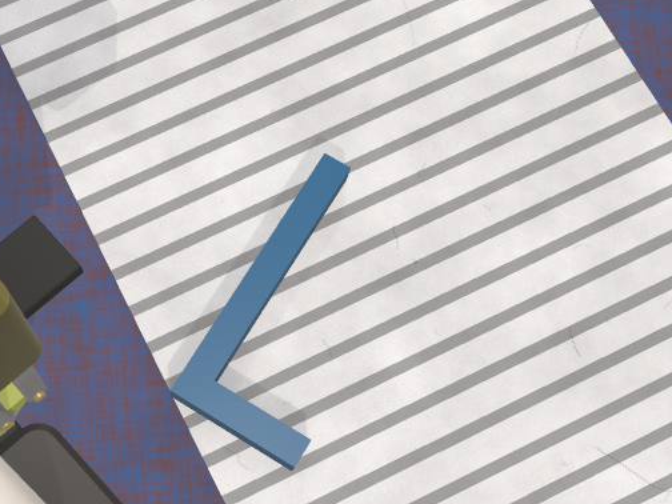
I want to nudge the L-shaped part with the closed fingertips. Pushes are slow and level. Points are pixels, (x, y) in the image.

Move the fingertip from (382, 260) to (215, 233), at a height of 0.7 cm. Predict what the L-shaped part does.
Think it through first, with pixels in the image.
In the image, it goes mostly left.
The center of mass is at (259, 319).
The push's line passes above the center of mass.
Pushing left, above the center of mass, turns it counterclockwise.
Answer: It slides, and turns counterclockwise by about 35° (seen from above).
